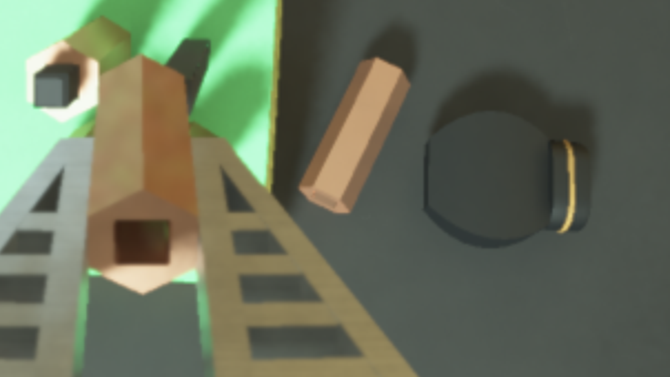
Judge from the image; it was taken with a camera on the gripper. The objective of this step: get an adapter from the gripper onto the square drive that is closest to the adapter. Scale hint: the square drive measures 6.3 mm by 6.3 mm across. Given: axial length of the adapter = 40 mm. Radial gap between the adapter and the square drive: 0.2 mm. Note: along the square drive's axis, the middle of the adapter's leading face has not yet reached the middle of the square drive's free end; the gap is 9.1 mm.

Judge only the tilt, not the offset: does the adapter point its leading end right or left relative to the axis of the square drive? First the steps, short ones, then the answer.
Leading end at (141, 96)
30 mm back along its center line: (142, 198)
If it were straight, that would be at (107, 146)
The difference has a component of 33.2 px right
At about 7.94 px/mm, that's 33.2 / 7.94 = 4.2 mm
Its rear end leans asin(4.2 / 30) = 8° that way, so its leading end points left
=> left

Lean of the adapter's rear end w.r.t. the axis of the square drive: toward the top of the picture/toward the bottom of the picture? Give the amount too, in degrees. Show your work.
Leading end at (141, 96)
30 mm back along its center line: (142, 198)
If it were straight, that would be at (107, 146)
The difference has a component of 53.7 px toward the bottom of the picture
At about 7.69 px/mm, that's 53.7 / 7.69 = 7.0 mm
Its rear end leans asin(7.0 / 30) = 13° that way, so its leading end points toward the top of the picture
=> 13° down

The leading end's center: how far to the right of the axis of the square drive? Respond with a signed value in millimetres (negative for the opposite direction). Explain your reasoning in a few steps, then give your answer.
Leading end at (141, 96), square drive at (171, 98)
Gap along the axis ≈ 9.1 mm
Pushed straight on, it lands at (149, 85)
Its miss has a component of 22.4 px left
Scale that way ≈ 6.0 px/mm
Offset = 22.4 / 6.0 = 3.7 mm
=> -3.7

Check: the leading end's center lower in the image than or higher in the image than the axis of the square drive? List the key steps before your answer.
Leading end at (141, 96), square drive at (171, 98)
Gap along the axis ≈ 9.1 mm
Pushed straight on, it lands at (149, 85)
Its miss has a component of 11.9 px toward the top of the picture
Scale that way ≈ 5.91 px/mm
Offset = 11.9 / 5.91 = 2.0 mm
=> higher

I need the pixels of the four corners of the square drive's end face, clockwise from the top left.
(156, 81), (188, 83), (187, 114), (155, 112)

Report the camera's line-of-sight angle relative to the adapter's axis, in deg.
25

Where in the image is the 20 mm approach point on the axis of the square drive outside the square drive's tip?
(156, 126)

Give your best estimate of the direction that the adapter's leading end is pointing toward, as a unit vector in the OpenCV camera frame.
[0.00, -0.52, 0.85]

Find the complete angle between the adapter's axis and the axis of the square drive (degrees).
16
